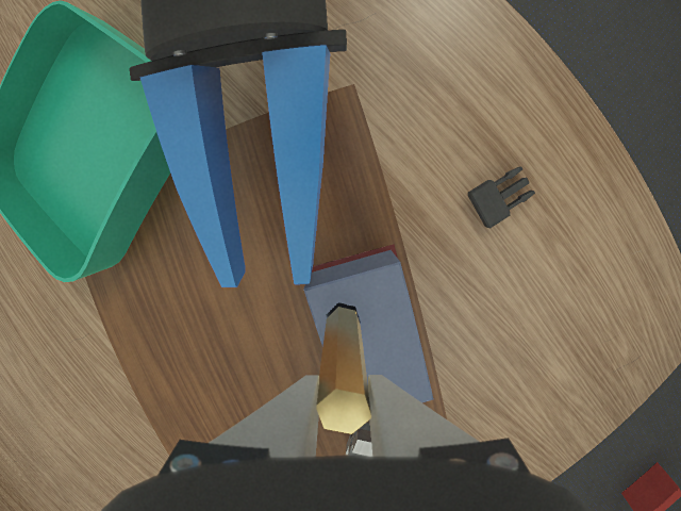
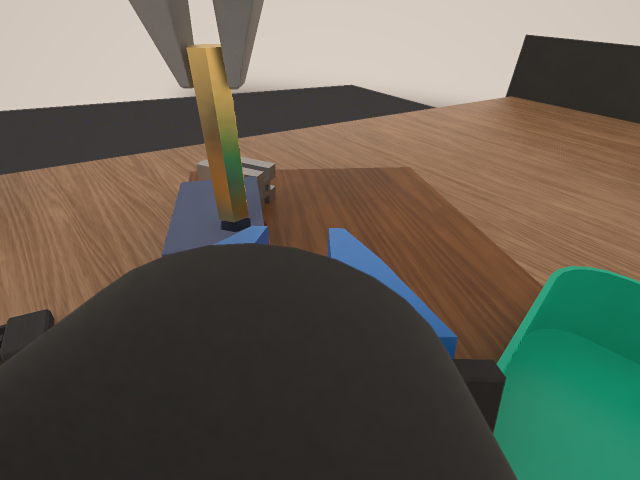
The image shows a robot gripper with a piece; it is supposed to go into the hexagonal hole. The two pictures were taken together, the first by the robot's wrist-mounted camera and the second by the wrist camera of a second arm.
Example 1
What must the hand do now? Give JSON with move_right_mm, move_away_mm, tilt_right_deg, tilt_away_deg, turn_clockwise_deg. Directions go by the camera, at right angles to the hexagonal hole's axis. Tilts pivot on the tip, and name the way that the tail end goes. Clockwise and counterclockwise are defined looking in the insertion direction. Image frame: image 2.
{"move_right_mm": 0.2, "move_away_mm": 0.0, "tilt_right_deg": 0, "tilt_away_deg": 0, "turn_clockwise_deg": 0}

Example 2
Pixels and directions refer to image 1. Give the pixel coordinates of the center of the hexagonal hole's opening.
(343, 318)

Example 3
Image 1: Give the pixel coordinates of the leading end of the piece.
(343, 322)

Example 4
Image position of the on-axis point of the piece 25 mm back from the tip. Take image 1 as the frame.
(343, 344)

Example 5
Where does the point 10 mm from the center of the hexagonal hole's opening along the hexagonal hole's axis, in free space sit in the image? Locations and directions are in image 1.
(343, 326)

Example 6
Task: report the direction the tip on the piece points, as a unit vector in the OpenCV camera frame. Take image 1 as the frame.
[0.01, -0.17, 0.99]

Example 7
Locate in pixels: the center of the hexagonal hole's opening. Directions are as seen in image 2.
(235, 223)

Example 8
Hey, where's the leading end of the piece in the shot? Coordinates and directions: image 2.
(234, 214)

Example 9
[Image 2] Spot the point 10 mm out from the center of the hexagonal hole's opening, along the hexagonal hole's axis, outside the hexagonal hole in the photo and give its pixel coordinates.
(233, 205)

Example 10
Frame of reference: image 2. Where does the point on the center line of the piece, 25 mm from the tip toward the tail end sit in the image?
(226, 166)

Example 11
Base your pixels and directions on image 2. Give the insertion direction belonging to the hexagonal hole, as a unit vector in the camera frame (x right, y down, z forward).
[0.00, 0.83, 0.56]

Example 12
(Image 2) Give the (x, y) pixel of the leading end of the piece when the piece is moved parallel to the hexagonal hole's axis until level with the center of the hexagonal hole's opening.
(235, 223)

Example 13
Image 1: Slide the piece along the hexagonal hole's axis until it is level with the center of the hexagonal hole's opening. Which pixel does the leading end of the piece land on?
(343, 318)
